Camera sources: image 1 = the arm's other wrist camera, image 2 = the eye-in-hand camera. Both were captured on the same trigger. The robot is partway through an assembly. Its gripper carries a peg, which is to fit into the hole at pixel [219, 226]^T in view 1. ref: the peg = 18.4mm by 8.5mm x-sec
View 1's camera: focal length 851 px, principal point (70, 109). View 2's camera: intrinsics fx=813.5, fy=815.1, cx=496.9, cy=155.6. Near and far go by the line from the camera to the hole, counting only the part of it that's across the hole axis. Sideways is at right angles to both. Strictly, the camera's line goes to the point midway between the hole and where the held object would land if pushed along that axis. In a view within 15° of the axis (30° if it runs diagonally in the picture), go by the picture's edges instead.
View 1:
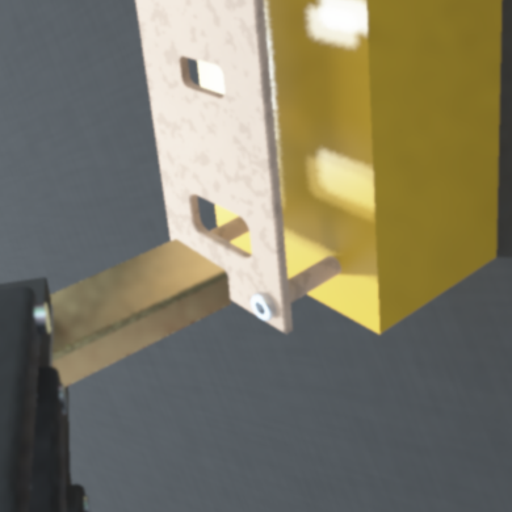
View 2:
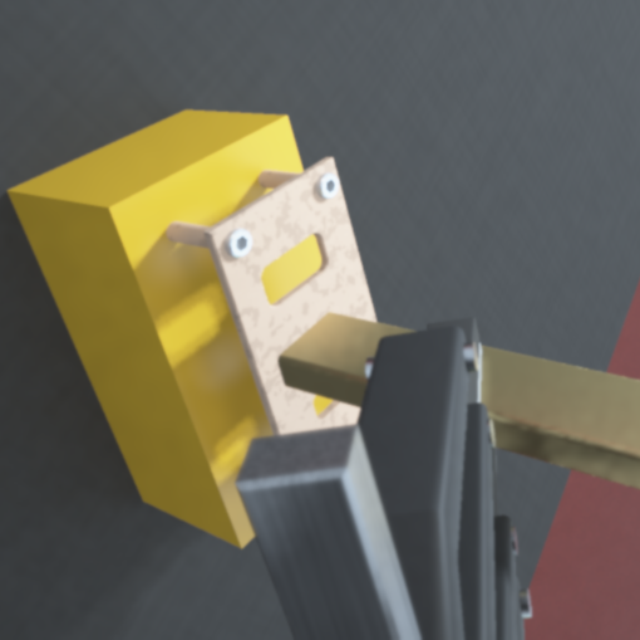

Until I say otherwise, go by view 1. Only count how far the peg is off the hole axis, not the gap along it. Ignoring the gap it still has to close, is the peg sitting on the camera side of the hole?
Yes
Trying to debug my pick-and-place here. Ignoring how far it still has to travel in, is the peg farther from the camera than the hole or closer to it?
Closer
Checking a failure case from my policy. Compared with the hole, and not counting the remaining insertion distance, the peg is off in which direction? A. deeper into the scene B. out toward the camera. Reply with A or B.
B
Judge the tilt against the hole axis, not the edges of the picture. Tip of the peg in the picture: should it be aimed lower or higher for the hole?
higher
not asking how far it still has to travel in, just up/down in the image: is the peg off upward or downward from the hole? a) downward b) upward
a
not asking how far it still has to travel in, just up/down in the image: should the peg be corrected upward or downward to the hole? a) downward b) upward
b
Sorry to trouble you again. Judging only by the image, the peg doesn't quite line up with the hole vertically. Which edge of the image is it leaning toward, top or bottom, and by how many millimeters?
Bottom, 6.9 mm
